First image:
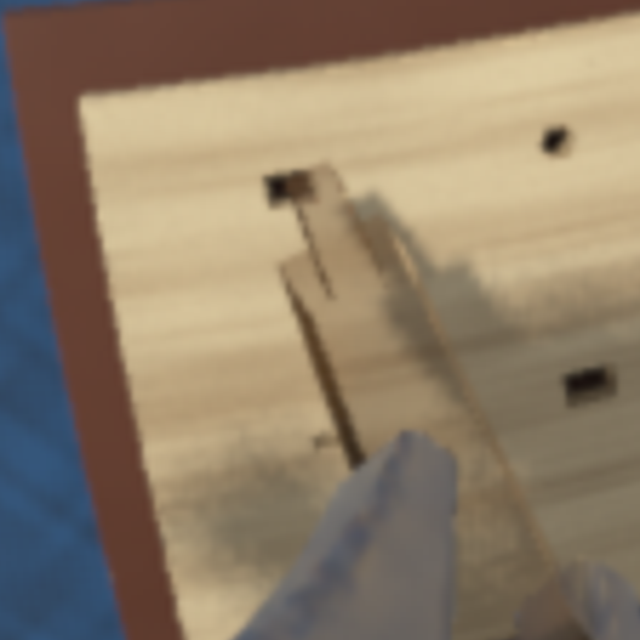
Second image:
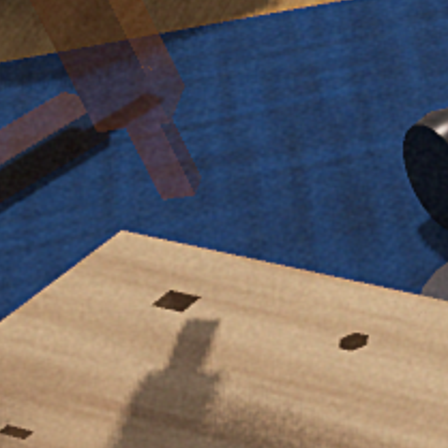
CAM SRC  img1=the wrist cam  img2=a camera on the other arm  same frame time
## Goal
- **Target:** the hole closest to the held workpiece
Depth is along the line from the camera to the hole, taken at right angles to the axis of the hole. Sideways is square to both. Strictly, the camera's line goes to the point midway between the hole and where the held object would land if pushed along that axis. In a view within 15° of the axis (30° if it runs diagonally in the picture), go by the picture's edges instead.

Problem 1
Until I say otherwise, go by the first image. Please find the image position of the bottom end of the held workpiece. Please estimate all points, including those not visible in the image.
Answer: x=314, y=182
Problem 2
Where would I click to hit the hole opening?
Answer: x=291, y=189
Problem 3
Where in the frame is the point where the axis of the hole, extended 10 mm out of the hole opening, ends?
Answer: x=306, y=214
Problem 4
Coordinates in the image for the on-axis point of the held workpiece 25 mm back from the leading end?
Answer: x=379, y=345
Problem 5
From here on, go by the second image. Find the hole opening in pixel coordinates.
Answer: x=176, y=301
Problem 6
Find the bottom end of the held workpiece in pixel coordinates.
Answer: x=182, y=189
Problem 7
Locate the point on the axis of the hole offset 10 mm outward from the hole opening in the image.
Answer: x=162, y=232
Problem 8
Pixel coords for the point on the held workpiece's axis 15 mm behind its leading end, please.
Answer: x=138, y=102
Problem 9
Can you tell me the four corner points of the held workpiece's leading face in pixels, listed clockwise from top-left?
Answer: x=168, y=182, x=202, y=178, x=195, y=195, x=162, y=199
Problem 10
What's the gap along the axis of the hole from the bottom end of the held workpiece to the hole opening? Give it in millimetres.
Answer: 13.9 mm
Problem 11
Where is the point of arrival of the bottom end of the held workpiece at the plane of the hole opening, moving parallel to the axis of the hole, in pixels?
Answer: x=201, y=285
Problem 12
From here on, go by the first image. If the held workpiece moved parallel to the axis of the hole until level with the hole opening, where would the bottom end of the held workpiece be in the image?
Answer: x=291, y=149
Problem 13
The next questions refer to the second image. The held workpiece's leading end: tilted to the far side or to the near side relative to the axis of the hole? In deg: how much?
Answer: 11° to the far side
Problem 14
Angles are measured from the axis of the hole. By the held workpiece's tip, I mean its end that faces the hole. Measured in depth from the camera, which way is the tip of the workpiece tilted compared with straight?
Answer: Away from the camera
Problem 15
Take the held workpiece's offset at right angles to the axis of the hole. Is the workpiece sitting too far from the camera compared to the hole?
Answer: Yes
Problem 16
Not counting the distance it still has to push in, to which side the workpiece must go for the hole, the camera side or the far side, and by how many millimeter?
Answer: To the camera side, 2.3 mm.
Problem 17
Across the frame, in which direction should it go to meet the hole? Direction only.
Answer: left
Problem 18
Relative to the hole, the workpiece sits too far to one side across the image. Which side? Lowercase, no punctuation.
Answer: right
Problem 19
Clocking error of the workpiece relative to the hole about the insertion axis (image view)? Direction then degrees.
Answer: CCW 21 deg
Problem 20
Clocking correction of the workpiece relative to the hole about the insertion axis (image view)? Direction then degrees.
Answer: CW 21 deg
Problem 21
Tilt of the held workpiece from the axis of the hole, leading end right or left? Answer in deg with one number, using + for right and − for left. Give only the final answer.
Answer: +11
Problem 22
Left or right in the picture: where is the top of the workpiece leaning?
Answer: Left
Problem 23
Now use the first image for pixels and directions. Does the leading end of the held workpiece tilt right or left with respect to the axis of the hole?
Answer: left
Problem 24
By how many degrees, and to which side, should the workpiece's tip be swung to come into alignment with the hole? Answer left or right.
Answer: 2 degrees, right
